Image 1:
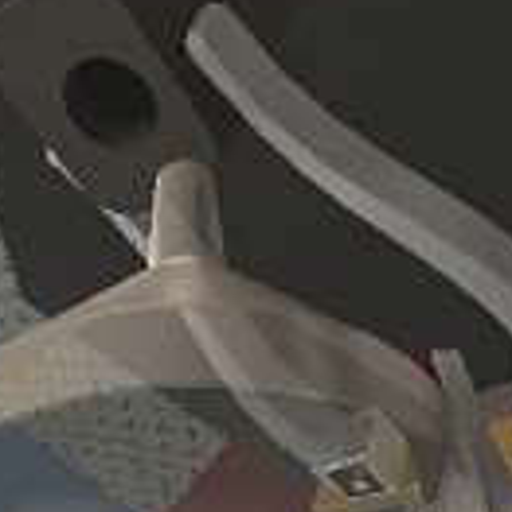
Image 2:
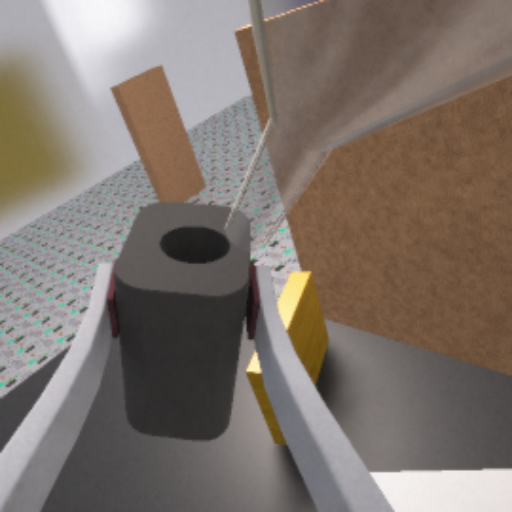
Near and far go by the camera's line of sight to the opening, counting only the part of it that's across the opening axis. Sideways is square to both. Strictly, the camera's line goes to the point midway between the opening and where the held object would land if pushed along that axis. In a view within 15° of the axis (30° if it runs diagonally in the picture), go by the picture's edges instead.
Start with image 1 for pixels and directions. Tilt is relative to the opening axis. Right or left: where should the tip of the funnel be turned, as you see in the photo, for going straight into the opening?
right

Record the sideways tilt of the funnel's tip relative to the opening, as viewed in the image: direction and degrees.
Left, 17°

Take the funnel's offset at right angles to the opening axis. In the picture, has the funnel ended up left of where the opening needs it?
No
